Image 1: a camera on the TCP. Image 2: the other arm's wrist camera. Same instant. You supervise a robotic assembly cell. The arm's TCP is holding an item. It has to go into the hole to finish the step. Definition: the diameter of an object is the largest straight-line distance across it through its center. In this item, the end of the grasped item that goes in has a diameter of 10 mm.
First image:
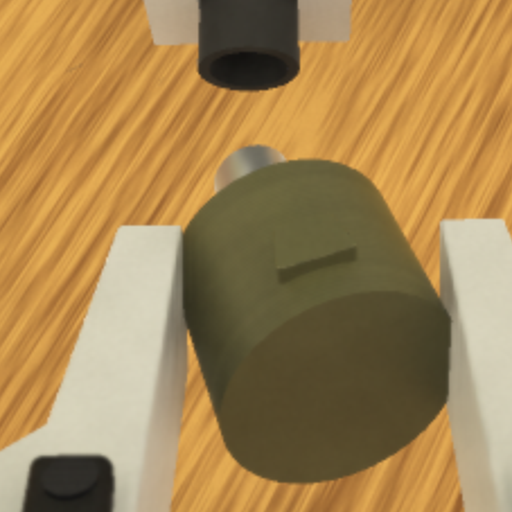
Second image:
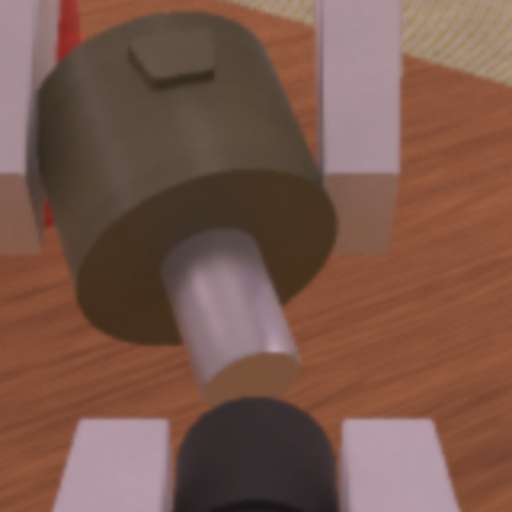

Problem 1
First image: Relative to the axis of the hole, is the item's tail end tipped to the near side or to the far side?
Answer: near side

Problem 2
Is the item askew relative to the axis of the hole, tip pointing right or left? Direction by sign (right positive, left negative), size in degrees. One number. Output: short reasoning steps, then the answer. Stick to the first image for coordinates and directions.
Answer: Tip at (250, 174)
30 mm back along its center line: (324, 346)
If it were straight, that would be at (248, 421)
The difference has a component of 73.2 px right
At about 8.85 px/mm, that's 73.2 / 8.85 = 8.3 mm
Its tail end leans asin(8.3 / 30) = 16° that way, so its tip points left
Answer: -16

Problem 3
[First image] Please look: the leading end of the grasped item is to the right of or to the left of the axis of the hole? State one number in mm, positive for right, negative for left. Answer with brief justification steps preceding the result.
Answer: Tip at (250, 174), hole at (248, 69)
Gap along the axis ≈ 14.9 mm
Pushed straight in, it lands at (250, 69)
Its miss has a component of 2.3 px right
Scale that way ≈ 7.37 px/mm
Offset = 2.3 / 7.37 = 0.3 mm
Answer: +0.3
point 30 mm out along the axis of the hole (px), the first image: (247, 292)
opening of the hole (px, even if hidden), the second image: (255, 469)
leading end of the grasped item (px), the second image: (252, 382)
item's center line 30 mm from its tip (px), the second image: (167, 145)
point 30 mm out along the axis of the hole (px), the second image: (255, 308)
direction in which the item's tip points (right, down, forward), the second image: [0.30, 0.65, -0.70]
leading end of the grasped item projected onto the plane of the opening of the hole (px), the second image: (252, 469)
